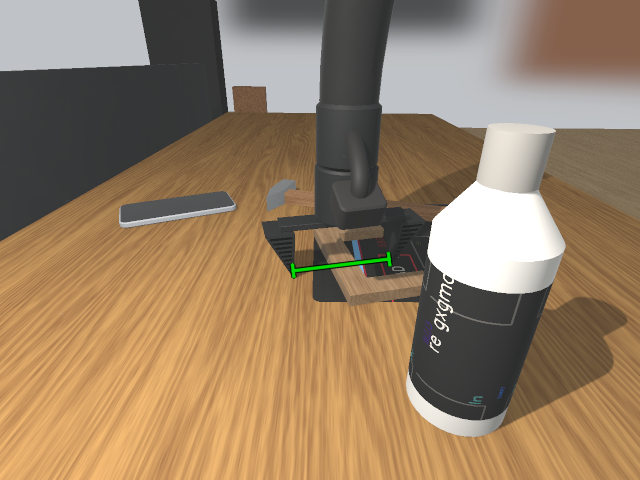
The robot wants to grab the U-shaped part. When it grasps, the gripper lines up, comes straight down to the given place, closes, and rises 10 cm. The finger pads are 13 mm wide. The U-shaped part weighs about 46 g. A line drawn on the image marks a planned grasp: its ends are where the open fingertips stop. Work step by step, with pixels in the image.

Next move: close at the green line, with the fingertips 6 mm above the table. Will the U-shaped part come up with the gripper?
Open fingertips: (293, 270) and (389, 259)
Way in: clear.
The fingers overlap it by 5 mm from their tips.
Width at the pads: 24 mm
Once gripped, the pads press on it head-on.
Weight: about 46 g
Center of mass: (356, 257), 24 mm horizontally from the middle of where it's gripped
The pads can hold that.
Answer: Yes
